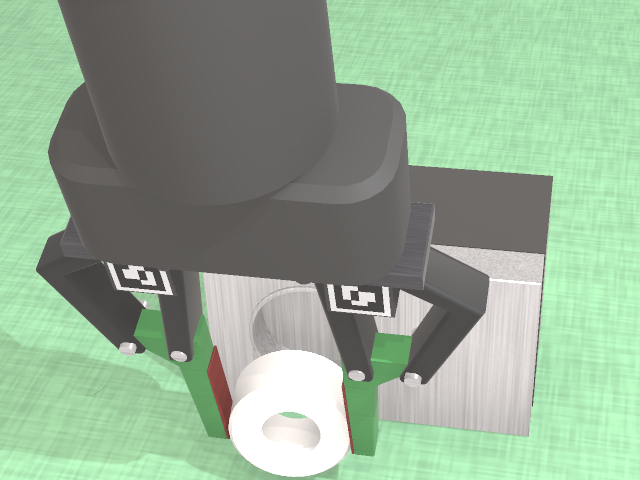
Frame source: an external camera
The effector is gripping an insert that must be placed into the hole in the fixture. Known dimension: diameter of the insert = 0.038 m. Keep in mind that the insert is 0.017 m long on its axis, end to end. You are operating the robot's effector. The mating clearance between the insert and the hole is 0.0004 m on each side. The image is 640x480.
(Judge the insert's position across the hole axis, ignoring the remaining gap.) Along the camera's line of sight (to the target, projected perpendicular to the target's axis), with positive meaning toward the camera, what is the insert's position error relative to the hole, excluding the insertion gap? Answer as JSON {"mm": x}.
{"mm": -6}
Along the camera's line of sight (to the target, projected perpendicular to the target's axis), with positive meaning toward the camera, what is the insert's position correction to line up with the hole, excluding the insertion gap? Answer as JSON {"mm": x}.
{"mm": 6}
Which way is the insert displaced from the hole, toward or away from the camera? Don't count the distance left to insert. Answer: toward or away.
away
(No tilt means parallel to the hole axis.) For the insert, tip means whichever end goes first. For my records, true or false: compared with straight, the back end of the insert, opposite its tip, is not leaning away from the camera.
True
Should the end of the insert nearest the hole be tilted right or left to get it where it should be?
right
